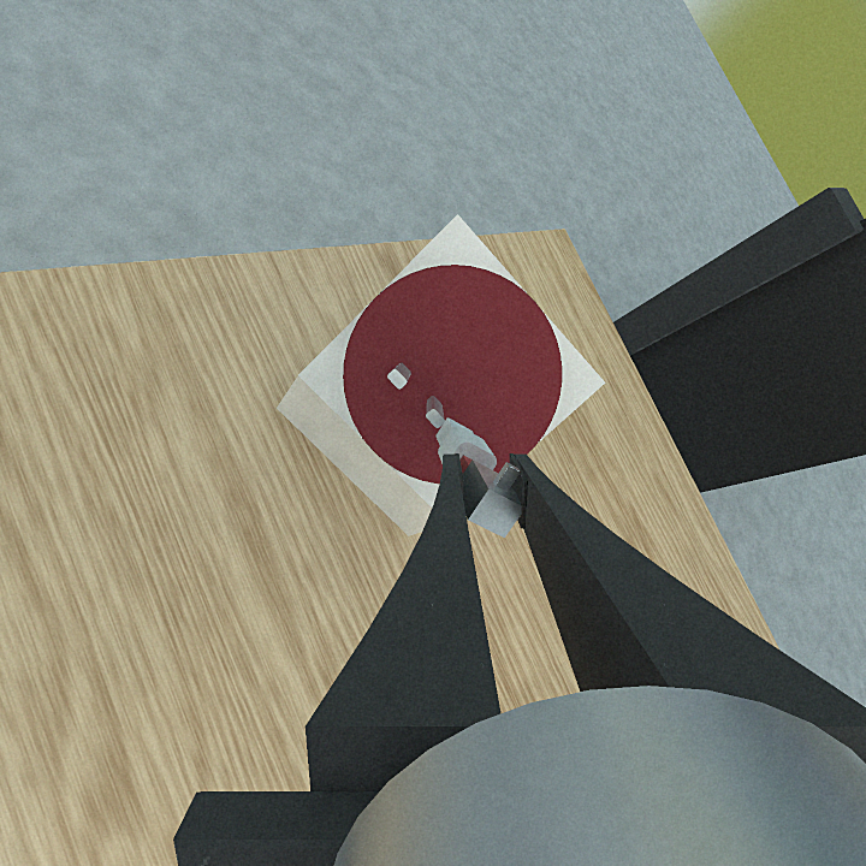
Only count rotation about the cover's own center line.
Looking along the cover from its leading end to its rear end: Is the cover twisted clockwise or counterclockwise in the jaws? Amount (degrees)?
32° counterclockwise

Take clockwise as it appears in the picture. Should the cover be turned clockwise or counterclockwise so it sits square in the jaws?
Counterclockwise

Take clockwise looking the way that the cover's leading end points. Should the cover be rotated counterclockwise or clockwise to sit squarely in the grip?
Counterclockwise

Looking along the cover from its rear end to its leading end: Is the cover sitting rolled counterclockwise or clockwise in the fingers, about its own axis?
Clockwise
